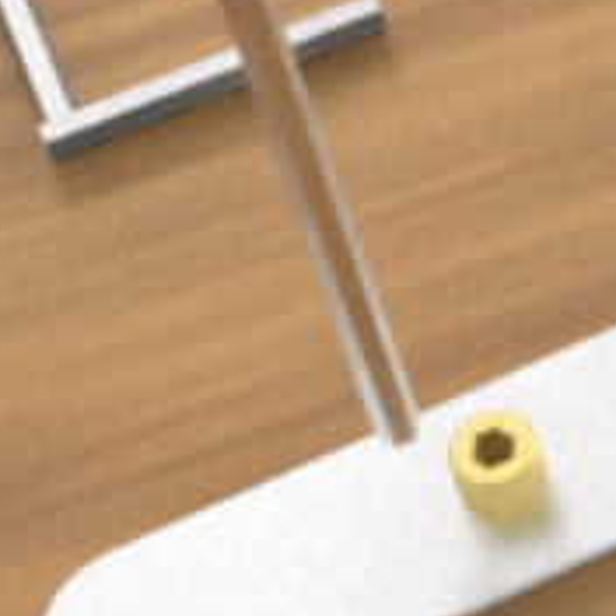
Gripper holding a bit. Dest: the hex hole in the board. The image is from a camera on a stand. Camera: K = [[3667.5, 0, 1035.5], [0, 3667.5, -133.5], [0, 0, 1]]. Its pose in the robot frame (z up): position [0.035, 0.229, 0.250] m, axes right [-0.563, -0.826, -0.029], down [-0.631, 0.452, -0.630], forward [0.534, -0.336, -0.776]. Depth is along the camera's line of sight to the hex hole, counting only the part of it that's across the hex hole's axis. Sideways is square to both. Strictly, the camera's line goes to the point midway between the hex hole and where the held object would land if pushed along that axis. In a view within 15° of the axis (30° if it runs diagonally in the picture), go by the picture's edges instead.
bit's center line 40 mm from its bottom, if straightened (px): (300, 119)
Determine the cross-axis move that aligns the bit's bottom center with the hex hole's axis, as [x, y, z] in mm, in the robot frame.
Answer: [-0.9, -6.2, 0.0]
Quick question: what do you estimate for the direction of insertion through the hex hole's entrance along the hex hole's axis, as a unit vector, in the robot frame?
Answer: [0.00, 0.00, -1.00]
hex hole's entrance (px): (492, 447)
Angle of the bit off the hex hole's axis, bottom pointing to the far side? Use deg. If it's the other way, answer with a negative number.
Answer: -5
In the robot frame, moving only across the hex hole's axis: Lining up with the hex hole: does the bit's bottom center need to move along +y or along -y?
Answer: -y
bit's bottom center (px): (400, 431)
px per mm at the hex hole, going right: 13.4
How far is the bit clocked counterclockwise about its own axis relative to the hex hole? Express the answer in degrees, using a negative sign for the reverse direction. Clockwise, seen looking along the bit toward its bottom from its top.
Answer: 0
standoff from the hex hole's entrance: 7.1 mm
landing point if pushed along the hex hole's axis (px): (415, 479)
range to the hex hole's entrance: 28.5 cm
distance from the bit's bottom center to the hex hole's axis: 6.2 mm
